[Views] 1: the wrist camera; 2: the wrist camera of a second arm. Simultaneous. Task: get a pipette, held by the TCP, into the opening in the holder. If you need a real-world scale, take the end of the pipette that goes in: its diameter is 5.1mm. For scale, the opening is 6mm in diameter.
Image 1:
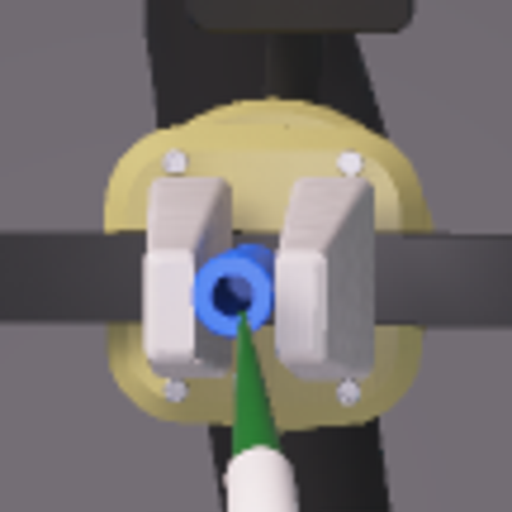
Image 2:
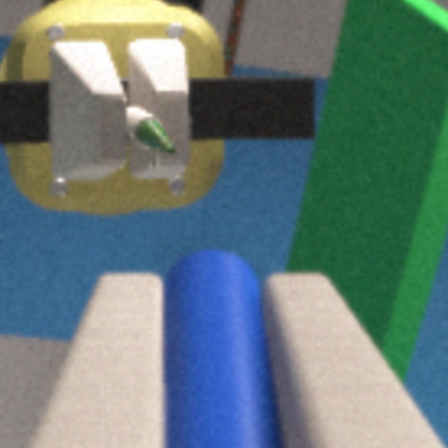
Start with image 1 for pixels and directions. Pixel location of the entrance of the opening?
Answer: [232, 295]
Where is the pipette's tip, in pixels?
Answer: [243, 315]
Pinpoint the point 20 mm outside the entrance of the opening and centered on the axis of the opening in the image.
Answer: [223, 304]
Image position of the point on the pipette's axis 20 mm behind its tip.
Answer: [250, 381]
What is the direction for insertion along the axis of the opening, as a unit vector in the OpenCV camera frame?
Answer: [0.09, -0.20, 0.98]
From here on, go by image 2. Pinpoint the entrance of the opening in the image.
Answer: [210, 292]
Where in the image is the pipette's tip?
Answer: [171, 150]
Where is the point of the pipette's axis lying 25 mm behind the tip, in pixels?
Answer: [157, 139]
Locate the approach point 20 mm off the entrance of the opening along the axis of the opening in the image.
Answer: [204, 224]
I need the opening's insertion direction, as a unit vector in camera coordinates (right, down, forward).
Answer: [0.01, 0.45, -0.89]
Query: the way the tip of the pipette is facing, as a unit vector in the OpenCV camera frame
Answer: [0.10, 0.20, -0.98]
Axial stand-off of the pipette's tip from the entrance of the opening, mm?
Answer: 46.8 mm
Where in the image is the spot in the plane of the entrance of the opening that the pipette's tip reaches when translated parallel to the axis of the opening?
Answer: [176, 288]
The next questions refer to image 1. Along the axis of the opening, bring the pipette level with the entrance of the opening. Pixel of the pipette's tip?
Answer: [261, 292]
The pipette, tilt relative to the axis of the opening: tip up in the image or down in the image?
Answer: Up
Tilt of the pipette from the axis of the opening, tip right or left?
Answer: Left
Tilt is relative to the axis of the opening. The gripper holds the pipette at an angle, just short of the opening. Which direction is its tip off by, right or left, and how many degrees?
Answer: Left, 5.0 degrees
